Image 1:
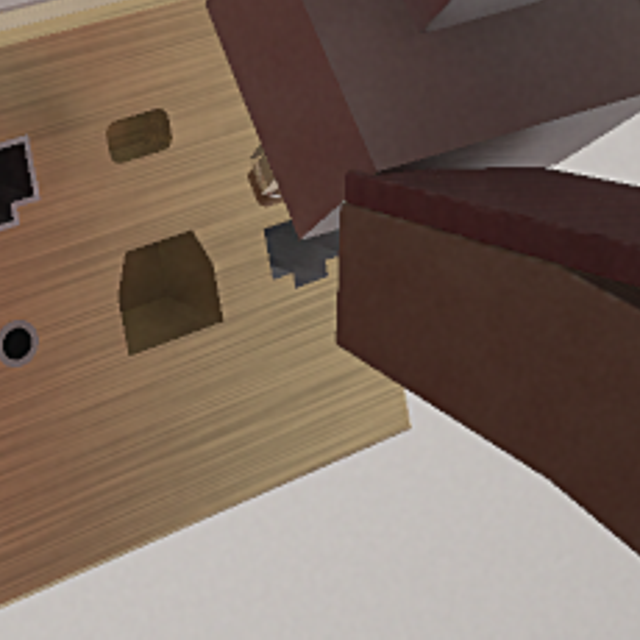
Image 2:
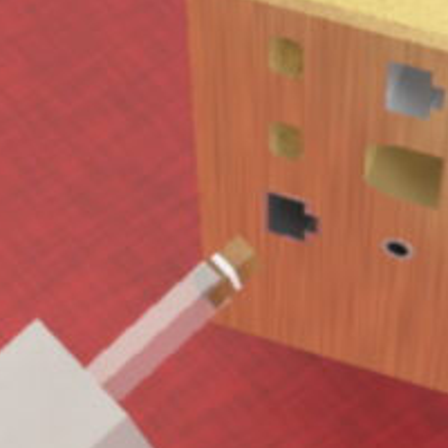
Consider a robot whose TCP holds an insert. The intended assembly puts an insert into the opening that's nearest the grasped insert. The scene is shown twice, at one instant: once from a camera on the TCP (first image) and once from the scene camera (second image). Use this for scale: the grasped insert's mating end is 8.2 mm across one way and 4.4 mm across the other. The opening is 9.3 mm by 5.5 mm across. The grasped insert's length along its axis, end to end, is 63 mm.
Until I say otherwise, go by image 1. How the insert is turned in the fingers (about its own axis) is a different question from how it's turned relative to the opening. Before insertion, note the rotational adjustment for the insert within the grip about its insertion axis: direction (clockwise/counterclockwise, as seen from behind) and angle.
Clockwise, 18°
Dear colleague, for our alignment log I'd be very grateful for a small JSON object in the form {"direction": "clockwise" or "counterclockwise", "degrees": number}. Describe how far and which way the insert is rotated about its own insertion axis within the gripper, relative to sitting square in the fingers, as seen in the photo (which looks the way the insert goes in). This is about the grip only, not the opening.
{"direction": "counterclockwise", "degrees": 18}
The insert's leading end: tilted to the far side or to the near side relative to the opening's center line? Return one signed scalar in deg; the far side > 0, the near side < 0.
28
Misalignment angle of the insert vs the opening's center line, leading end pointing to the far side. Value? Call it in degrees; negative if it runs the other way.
28
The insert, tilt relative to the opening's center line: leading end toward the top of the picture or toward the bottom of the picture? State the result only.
Down
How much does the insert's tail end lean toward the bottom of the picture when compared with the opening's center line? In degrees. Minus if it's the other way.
-18
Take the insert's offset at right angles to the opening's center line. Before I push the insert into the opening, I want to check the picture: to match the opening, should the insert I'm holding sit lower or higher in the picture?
higher
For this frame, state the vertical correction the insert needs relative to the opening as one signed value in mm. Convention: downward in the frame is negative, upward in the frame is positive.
+1.0 mm
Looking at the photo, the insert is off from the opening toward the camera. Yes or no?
No
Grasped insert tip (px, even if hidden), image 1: (286, 180)
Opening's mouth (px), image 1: (139, 135)
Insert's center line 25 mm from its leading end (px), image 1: (351, 109)
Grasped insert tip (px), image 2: (250, 250)
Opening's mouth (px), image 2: (285, 141)
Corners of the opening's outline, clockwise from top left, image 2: (270, 119), (301, 128), (301, 162), (270, 153)
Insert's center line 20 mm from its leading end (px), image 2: (157, 335)
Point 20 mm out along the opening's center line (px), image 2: (244, 234)
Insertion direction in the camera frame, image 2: [0.35, -0.80, 0.49]
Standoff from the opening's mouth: 24.8 mm
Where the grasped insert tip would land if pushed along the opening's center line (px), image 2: (302, 133)
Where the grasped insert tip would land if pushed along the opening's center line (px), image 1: (165, 150)
